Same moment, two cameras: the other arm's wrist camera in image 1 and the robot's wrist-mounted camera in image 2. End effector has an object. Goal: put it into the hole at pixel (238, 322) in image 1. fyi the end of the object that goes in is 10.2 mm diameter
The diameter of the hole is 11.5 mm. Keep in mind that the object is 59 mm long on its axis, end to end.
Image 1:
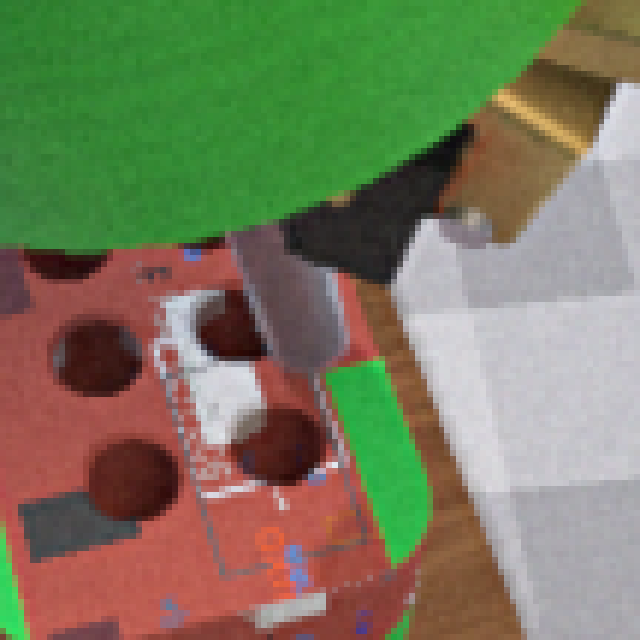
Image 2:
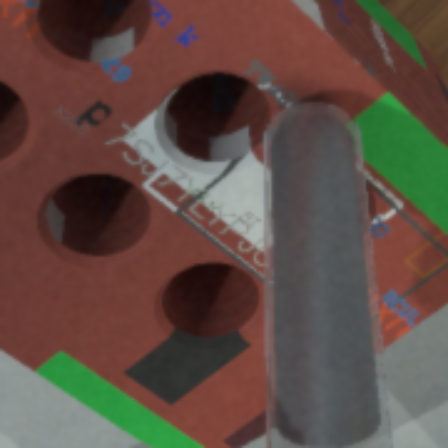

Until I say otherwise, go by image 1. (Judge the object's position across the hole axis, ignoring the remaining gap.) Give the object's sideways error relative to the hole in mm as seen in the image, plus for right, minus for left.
+8.8 mm
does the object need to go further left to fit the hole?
yes
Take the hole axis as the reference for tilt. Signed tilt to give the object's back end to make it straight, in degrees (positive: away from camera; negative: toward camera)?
+9°
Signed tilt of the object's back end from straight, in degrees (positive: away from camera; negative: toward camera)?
-9°
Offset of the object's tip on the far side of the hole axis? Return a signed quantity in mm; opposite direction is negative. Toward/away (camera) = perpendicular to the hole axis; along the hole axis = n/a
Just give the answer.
-4.3
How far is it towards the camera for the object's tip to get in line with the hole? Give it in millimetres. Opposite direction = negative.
-4.3
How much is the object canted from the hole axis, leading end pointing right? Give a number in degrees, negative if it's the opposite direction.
9
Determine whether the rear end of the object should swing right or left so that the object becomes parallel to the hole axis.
Right
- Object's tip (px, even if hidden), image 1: [308, 342]
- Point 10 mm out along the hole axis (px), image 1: [238, 276]
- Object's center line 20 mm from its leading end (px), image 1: [286, 271]
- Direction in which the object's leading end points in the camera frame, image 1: [0.20, 0.36, 0.91]
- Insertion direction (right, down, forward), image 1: [0.04, 0.51, 0.86]
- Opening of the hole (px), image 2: [217, 123]
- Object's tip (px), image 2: [311, 132]
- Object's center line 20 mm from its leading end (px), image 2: [320, 293]
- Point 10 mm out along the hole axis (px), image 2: [222, 180]
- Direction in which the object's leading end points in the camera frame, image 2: [-0.02, -0.63, 0.77]
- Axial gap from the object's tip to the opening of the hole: 2.3 mm
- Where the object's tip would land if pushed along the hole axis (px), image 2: [308, 120]
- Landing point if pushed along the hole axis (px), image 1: [308, 352]
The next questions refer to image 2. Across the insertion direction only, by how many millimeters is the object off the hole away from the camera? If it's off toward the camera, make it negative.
+1.4 mm
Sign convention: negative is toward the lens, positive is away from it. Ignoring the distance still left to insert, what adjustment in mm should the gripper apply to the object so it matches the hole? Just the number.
-1.4
